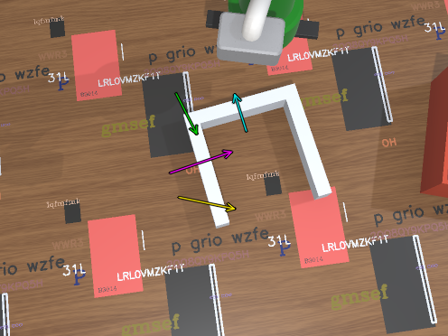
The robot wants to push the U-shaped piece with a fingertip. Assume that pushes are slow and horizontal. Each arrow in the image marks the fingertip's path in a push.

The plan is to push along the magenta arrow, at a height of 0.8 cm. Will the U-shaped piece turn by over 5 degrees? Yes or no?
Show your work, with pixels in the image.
The push goes from (170, 173) to (231, 152).
In the image, it goes mostly right.
The center of mass is at (251, 142).
The push's line passes through the center of mass.
Pushing right, through the center of mass, slides it with almost no turn.
Answer: No
